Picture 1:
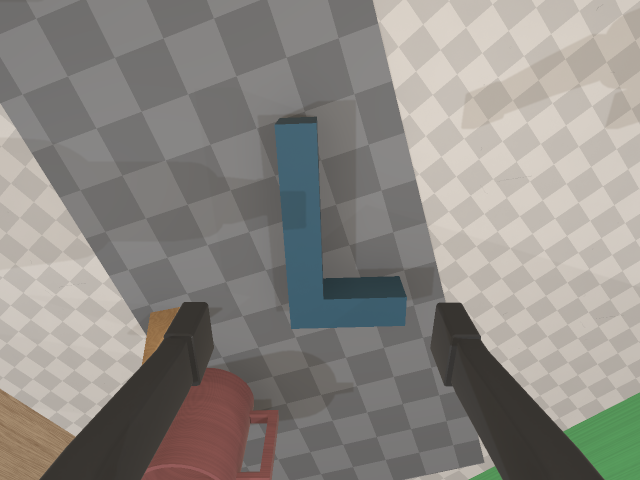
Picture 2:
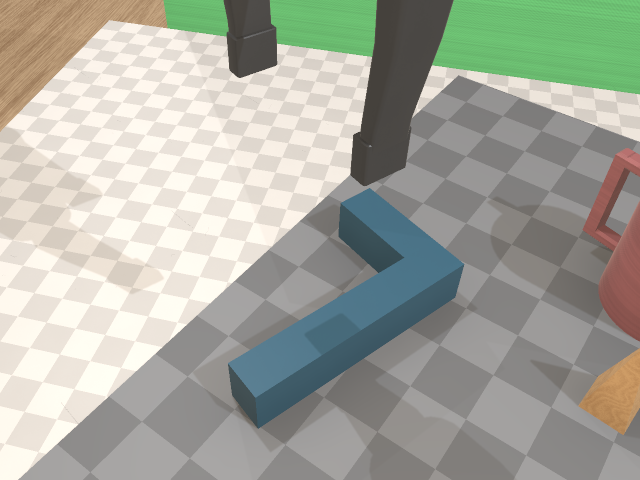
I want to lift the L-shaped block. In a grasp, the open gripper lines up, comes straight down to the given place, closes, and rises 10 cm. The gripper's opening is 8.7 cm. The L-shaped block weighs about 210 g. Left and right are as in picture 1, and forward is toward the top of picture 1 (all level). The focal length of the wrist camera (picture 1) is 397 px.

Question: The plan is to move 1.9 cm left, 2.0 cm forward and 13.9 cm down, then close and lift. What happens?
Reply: The fingers miss it, and close on air.

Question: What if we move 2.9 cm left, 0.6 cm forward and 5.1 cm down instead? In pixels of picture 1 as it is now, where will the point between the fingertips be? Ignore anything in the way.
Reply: (264, 255)

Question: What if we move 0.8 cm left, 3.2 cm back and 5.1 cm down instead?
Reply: (307, 318)

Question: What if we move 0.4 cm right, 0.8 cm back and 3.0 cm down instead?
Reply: (331, 301)

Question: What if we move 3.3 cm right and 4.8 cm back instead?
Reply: (396, 415)
